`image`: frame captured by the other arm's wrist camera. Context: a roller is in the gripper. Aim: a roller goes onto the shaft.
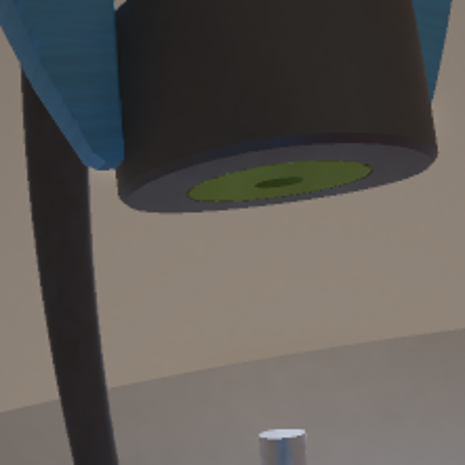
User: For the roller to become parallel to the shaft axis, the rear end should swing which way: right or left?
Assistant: right
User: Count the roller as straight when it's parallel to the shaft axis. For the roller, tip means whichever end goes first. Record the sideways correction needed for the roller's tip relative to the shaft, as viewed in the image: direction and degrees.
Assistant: Left, 4°
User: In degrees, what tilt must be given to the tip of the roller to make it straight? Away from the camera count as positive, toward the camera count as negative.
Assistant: -2°
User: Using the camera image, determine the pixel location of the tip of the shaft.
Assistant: (282, 433)
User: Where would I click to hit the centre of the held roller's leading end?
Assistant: (279, 182)
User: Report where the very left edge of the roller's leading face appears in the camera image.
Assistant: (124, 209)
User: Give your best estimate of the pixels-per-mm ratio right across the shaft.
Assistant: 8.9
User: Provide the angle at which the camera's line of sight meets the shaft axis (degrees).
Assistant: 79 deg
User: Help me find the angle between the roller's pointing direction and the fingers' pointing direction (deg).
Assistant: 0 deg
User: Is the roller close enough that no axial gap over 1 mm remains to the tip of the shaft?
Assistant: no
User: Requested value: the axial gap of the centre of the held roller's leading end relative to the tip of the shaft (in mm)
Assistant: 28 mm
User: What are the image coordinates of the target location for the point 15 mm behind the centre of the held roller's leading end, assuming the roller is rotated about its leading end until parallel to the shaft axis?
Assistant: (272, 64)
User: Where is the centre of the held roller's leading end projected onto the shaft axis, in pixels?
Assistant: (266, 180)
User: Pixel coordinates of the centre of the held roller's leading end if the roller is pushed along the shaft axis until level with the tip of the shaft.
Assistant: (294, 429)
